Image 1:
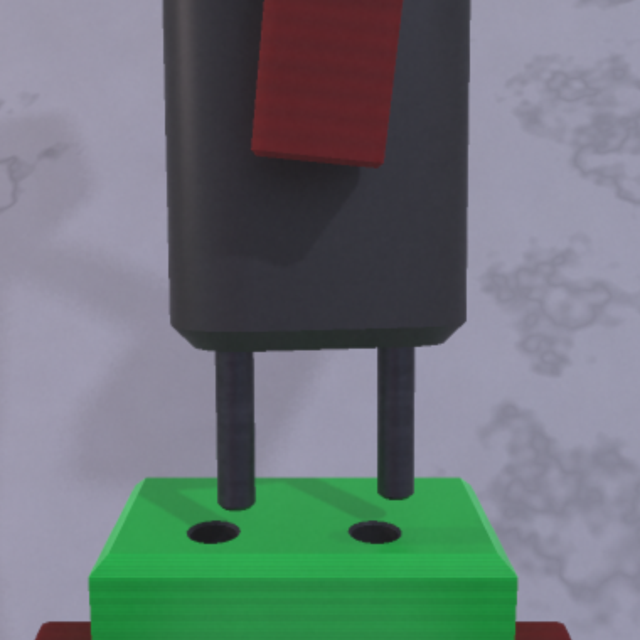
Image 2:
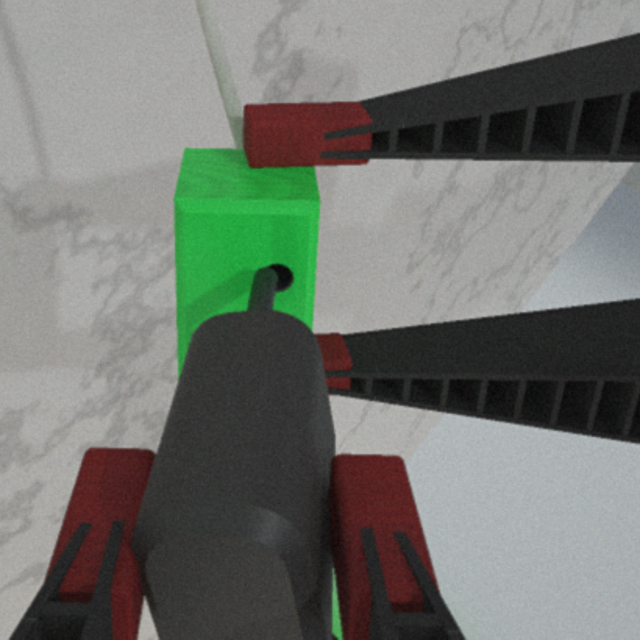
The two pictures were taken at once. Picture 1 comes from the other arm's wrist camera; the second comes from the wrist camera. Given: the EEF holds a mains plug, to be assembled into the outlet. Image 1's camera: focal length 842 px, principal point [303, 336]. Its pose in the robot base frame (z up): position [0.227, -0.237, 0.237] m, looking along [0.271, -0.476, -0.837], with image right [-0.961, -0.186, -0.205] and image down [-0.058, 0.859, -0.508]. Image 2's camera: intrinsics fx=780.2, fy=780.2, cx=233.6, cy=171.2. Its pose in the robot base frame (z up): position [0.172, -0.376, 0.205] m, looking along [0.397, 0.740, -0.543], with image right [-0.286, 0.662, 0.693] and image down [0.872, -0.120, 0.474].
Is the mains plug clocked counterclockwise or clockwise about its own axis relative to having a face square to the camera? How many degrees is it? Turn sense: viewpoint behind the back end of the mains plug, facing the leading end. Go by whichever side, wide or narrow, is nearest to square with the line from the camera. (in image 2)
Counterclockwise, 16.3°
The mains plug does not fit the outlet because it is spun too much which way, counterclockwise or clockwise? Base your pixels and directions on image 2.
counterclockwise
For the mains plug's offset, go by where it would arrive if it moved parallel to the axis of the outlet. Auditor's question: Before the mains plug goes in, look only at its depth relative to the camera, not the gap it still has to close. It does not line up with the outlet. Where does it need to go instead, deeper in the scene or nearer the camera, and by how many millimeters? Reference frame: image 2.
Deeper in the scene, 3 mm
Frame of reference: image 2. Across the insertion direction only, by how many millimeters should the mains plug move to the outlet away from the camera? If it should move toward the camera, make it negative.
+3 mm
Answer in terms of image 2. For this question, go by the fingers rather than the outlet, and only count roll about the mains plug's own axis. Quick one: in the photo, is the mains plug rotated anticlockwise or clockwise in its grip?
It's rotated anticlockwise in its grip.
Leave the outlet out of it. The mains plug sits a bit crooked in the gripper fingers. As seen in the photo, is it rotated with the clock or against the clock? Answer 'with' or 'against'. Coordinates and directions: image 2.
against
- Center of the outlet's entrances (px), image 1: [294, 531]
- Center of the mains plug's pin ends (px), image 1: [317, 501]
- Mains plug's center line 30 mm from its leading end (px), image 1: [316, 243]
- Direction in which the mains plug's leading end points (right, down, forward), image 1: [0.01, 0.99, 0.10]
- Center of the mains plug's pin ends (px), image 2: [274, 320]
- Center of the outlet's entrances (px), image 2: [275, 320]
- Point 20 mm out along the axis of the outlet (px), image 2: [277, 390]
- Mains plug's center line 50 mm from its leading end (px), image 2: [241, 549]
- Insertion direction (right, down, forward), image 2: [0.03, -0.41, 0.91]
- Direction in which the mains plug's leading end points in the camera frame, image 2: [0.13, -0.41, 0.90]
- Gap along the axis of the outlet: 4 mm
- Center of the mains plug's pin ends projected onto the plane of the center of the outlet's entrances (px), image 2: [274, 308]
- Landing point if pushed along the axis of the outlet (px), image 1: [317, 530]
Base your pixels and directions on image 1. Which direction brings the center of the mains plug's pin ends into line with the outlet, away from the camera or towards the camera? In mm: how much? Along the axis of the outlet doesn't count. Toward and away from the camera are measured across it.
0 mm
